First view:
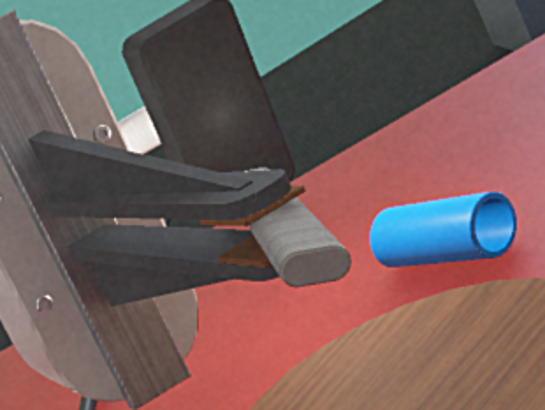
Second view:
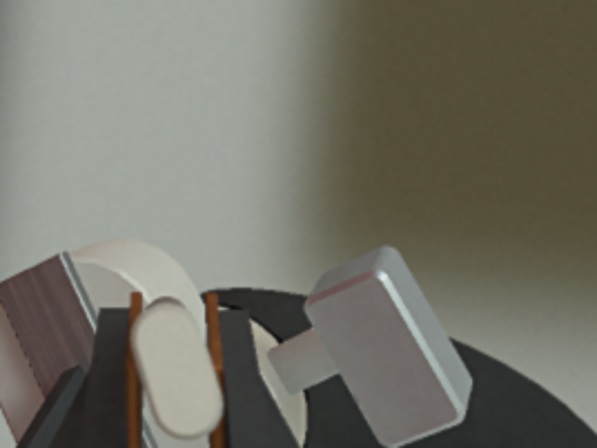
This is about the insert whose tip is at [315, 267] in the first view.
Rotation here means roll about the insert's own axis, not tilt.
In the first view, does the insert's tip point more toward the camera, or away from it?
Toward

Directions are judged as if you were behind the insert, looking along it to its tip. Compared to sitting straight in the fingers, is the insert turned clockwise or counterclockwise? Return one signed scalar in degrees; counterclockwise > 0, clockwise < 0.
17

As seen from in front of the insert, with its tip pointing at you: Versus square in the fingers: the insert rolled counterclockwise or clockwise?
Clockwise
